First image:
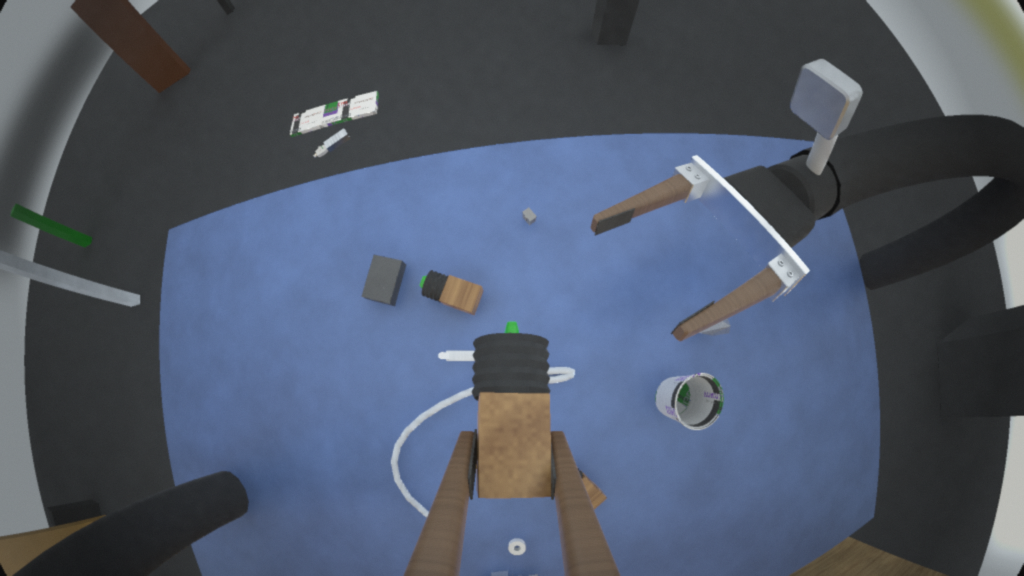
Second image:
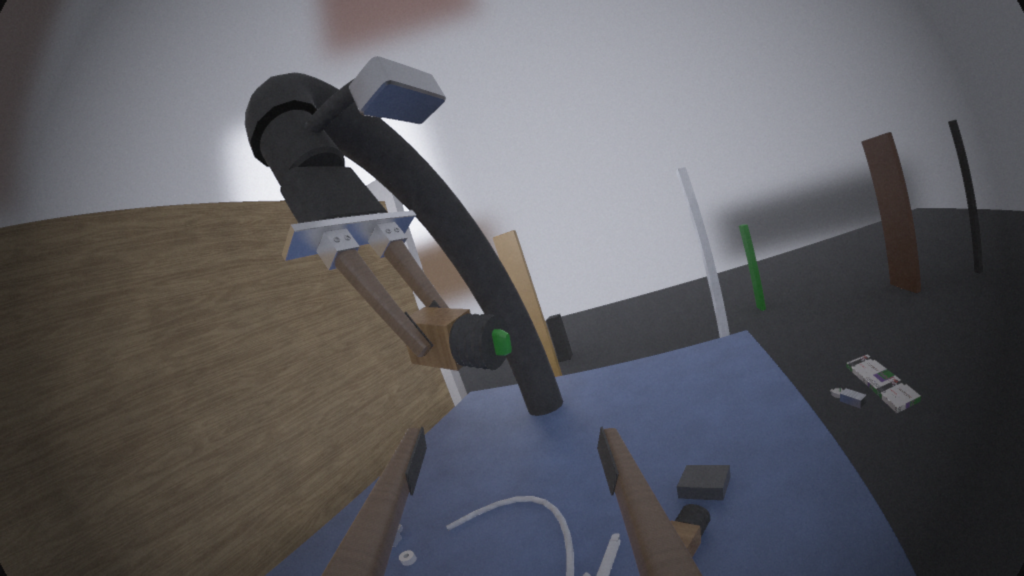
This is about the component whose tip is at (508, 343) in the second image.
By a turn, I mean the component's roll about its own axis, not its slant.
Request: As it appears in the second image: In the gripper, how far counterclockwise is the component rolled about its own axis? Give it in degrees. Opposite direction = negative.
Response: 7
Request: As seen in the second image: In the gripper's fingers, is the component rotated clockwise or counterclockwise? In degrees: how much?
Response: 7° counterclockwise
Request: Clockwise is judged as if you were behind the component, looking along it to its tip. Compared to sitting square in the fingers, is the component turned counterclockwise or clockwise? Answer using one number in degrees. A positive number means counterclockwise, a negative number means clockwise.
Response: -7
